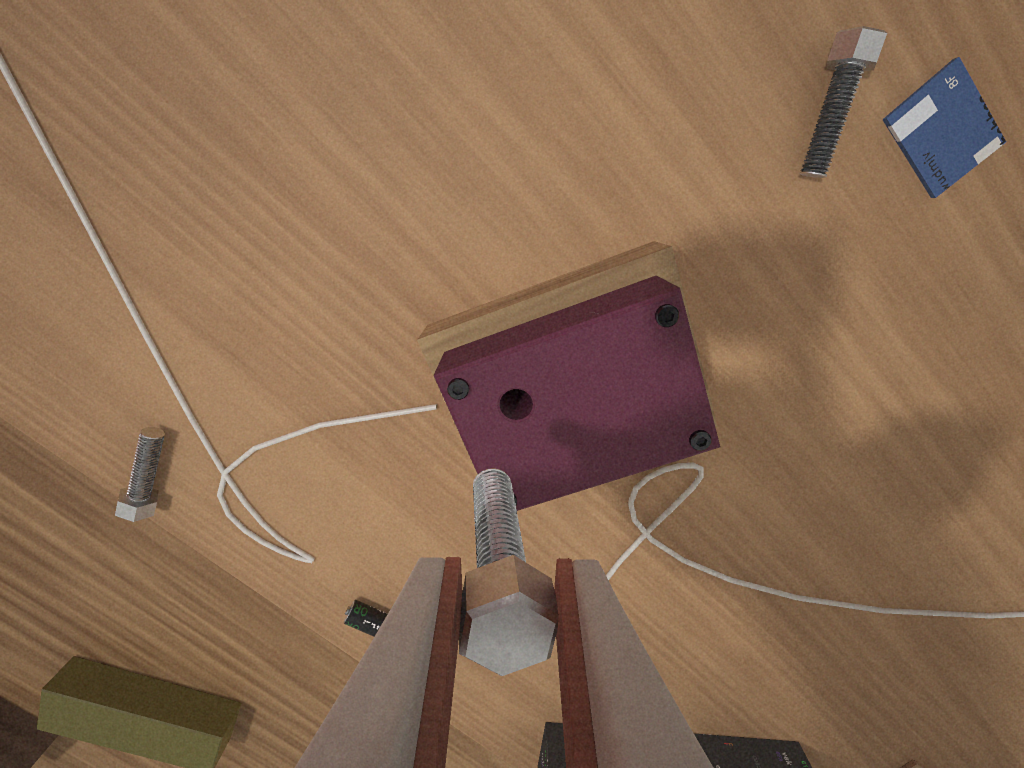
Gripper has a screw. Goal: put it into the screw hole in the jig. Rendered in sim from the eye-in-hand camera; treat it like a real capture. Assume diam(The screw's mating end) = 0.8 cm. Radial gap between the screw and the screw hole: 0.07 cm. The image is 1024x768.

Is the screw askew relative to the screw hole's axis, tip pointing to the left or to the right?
Left

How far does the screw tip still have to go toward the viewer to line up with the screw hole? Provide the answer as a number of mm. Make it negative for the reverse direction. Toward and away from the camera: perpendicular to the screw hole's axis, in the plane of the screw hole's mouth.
0

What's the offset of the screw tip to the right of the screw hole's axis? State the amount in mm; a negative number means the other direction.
-5

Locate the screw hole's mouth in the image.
(516, 405)

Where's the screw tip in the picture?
(492, 484)

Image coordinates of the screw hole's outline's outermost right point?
(532, 405)

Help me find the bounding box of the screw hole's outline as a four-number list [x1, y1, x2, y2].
[499, 389, 532, 420]

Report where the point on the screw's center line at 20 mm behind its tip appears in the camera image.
(499, 549)

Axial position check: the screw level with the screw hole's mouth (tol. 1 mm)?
No

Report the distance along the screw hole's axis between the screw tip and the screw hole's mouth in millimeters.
43 mm

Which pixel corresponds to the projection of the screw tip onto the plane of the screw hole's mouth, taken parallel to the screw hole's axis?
(498, 403)

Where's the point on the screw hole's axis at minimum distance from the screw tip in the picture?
(517, 487)

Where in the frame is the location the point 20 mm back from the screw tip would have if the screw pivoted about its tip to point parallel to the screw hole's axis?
(487, 549)
